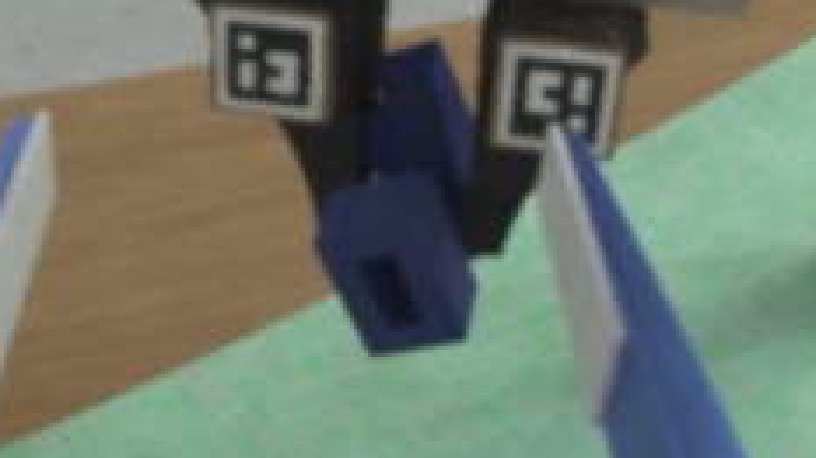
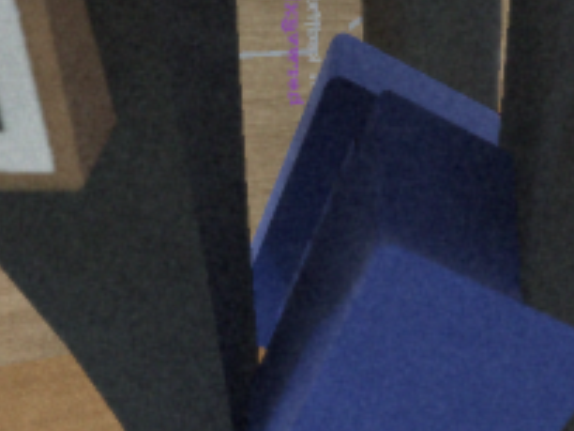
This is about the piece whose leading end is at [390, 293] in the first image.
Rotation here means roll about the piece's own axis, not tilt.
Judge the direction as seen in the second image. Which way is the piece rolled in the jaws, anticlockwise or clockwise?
Clockwise
